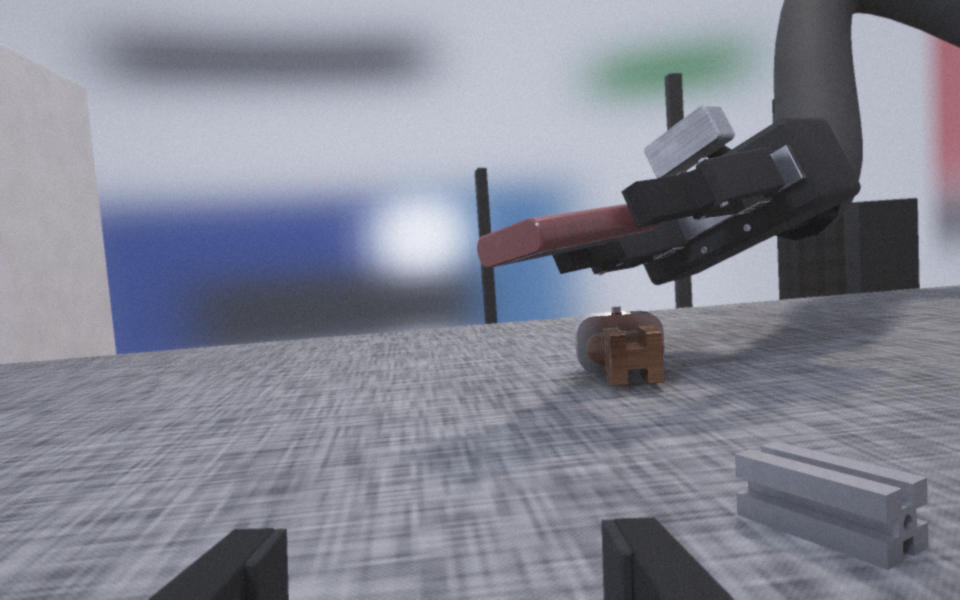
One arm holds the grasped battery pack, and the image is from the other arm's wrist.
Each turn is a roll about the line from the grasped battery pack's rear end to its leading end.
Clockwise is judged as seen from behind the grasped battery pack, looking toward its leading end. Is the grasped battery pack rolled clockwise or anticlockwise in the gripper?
anticlockwise

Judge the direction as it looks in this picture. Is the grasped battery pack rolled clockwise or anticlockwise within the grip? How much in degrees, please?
12.3° clockwise

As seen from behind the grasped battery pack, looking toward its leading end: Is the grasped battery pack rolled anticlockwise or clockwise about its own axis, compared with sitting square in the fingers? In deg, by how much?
12.3° anticlockwise
